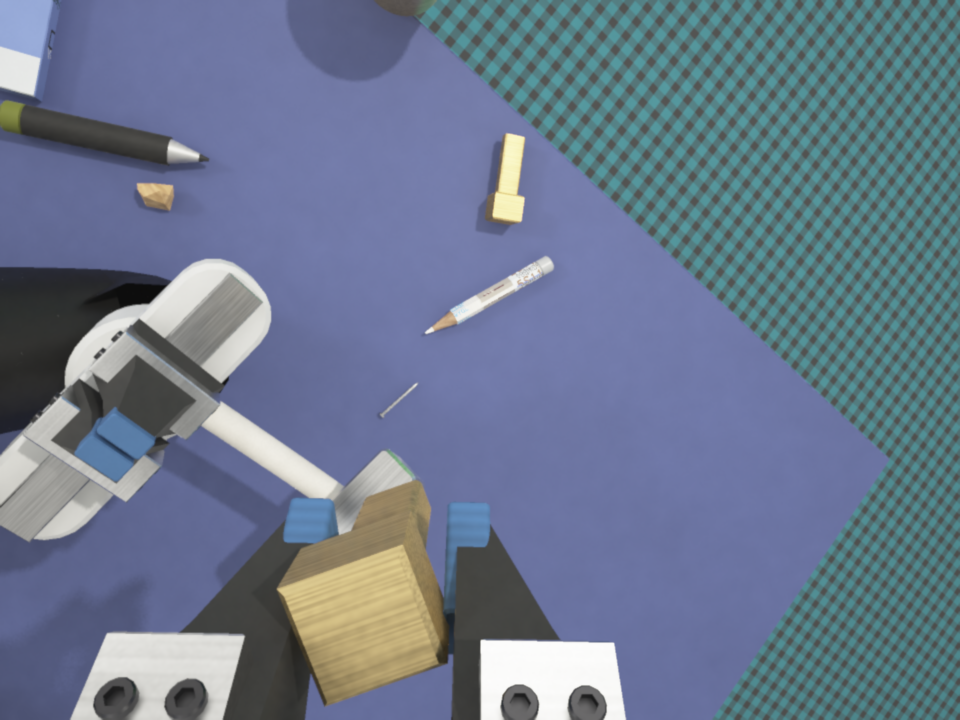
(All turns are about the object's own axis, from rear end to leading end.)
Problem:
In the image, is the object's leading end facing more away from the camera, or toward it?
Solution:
Away
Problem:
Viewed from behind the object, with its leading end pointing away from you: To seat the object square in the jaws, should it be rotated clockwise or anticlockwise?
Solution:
Clockwise
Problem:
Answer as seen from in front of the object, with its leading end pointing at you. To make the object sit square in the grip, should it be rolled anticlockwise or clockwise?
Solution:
Anticlockwise
